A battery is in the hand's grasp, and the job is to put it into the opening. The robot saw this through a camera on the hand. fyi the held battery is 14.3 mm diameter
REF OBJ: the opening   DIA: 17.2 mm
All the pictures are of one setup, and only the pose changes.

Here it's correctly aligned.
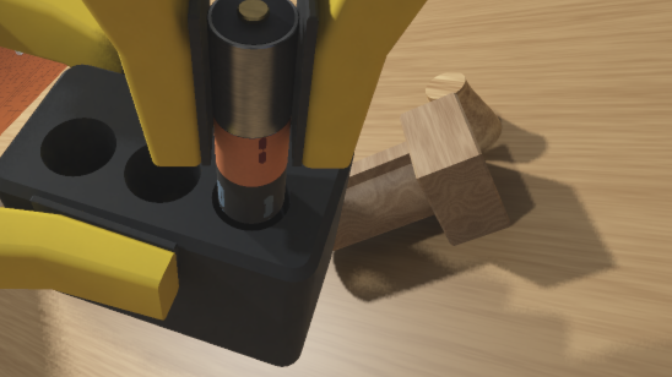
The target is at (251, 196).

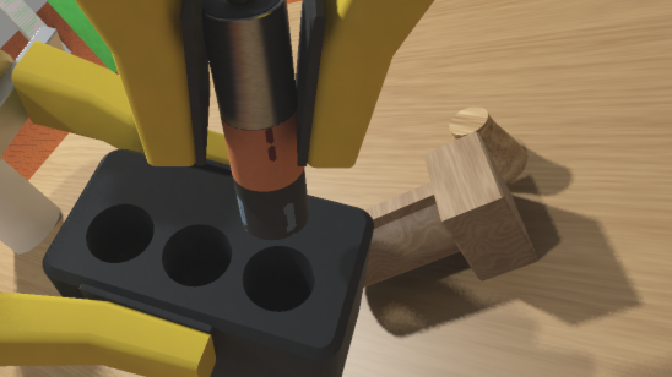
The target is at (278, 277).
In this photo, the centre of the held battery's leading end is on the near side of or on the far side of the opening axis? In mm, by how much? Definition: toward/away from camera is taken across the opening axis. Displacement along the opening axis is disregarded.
Far side, 3.6 mm
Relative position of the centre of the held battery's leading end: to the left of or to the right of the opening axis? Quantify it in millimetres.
Right, 0.2 mm
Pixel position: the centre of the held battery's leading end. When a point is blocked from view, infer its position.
(275, 216)
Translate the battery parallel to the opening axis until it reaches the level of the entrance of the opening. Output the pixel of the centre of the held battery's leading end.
(278, 264)

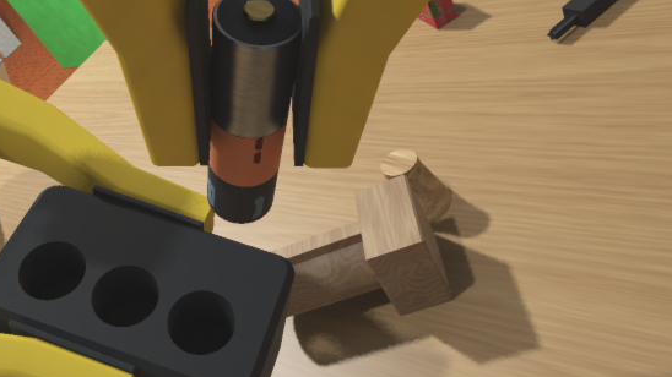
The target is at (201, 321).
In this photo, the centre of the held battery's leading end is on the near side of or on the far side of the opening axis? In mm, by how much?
Far side, 12.8 mm
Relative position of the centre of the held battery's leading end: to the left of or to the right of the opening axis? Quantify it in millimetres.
Right, 9.3 mm
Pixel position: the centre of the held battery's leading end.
(240, 196)
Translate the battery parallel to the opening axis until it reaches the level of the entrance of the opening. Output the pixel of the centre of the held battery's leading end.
(237, 274)
